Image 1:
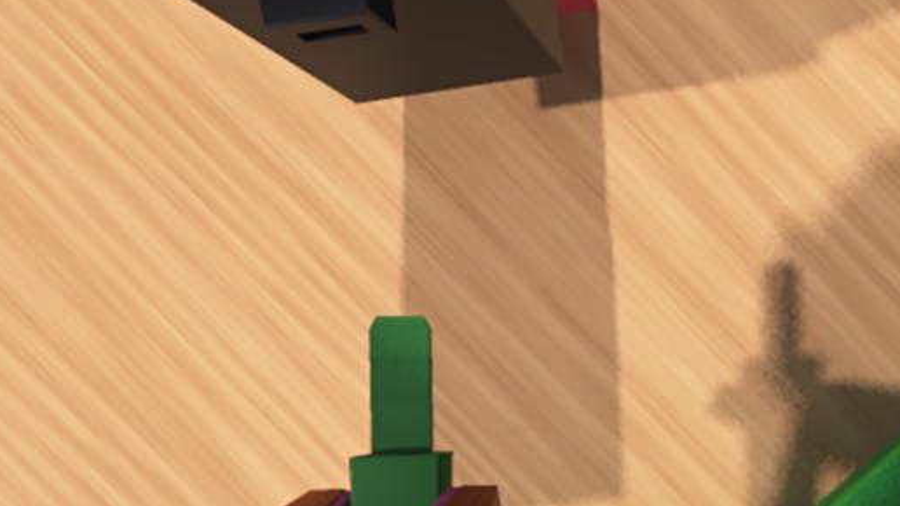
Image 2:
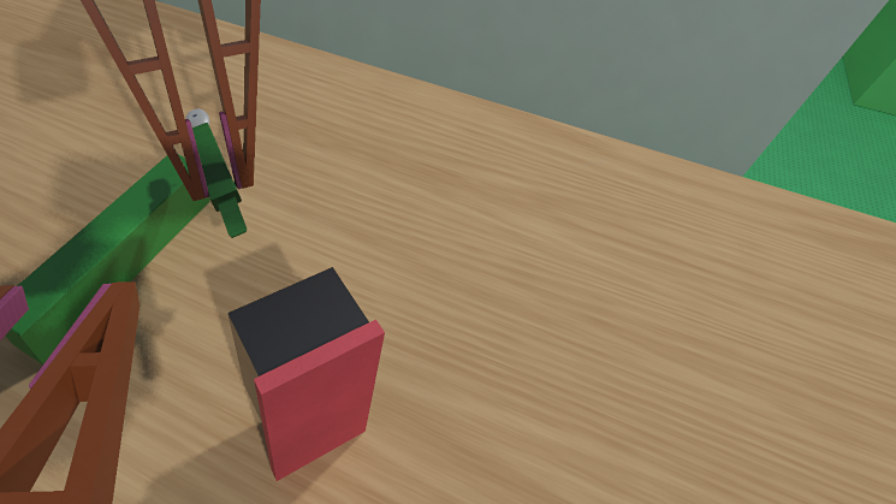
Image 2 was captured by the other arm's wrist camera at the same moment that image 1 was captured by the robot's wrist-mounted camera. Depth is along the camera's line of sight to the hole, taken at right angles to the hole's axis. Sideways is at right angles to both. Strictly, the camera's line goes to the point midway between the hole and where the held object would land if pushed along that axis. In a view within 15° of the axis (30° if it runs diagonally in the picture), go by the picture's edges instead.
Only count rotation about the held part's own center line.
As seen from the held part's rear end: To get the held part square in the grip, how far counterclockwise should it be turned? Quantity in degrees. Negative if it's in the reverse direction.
11.6
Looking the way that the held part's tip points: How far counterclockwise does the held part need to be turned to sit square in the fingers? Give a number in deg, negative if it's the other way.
11.6
